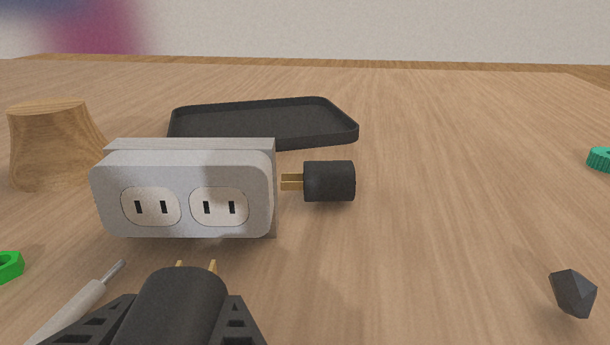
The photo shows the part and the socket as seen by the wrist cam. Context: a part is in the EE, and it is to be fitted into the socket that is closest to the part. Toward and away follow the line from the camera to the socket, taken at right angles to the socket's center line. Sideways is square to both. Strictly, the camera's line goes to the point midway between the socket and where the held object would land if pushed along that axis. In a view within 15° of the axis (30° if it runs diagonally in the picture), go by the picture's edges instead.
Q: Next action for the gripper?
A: Swing the part's back end 3 degrees farther from the camera, pivoting on its tip. Move the part 1.4 mm left and 2.3 mm farther from the camera. Then push it straight in.
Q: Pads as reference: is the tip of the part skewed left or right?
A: Left
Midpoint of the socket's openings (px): (219, 207)
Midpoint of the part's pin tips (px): (197, 265)
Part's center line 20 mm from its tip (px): (183, 304)
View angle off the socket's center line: 35 degrees
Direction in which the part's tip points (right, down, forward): [-0.03, -0.41, 0.91]
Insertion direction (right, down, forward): [0.01, -0.45, 0.89]
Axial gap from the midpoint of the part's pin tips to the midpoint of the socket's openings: 44.4 mm
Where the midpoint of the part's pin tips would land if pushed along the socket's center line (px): (223, 204)
